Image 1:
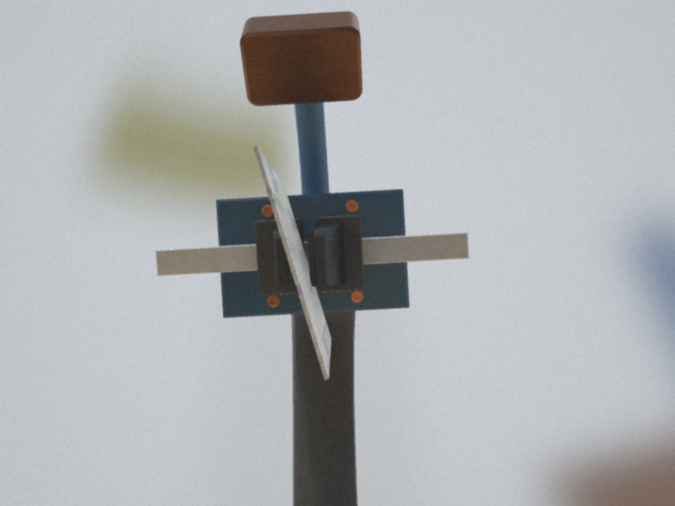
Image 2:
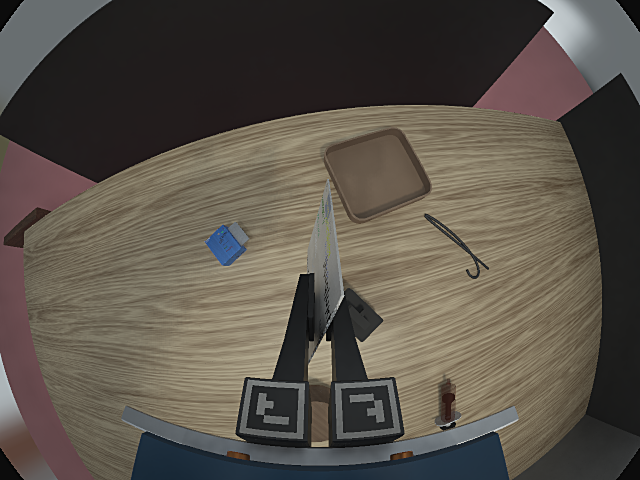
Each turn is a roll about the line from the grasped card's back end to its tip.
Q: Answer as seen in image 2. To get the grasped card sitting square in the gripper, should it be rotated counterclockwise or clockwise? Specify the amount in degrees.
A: 13.9° counterclockwise
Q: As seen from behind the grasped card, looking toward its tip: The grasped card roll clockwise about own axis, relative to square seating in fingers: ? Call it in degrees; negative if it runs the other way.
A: +13.9
